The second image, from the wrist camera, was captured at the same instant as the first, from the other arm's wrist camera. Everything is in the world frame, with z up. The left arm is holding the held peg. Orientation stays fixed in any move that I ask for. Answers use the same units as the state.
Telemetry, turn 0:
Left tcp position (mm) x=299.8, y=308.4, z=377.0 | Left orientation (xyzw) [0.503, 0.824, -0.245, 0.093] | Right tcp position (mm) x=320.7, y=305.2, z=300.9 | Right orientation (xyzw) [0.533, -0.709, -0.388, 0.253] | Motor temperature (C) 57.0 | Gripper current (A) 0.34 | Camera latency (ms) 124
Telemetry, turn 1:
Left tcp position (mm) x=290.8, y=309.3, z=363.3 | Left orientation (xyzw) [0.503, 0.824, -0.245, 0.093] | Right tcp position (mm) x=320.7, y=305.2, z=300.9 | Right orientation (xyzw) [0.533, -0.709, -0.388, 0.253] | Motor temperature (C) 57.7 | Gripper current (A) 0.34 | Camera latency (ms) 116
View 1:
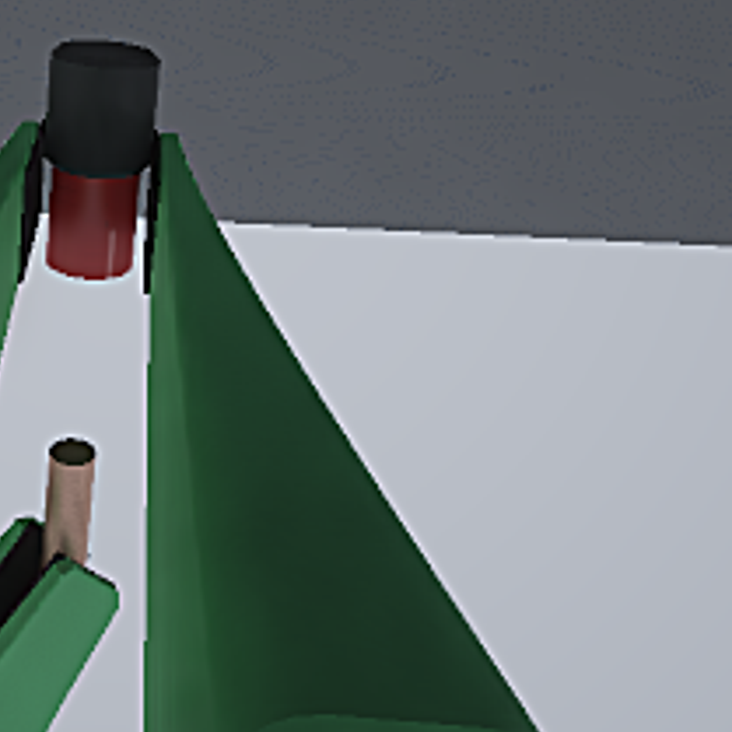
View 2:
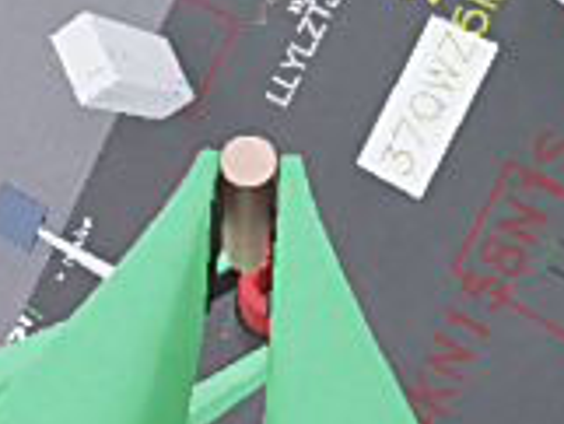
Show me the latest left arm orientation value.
[0.503, 0.824, -0.245, 0.093]
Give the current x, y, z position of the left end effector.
x=290.8, y=309.3, z=363.3
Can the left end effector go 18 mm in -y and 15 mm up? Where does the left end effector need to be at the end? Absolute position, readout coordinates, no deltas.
x=290.8, y=291.3, z=378.3
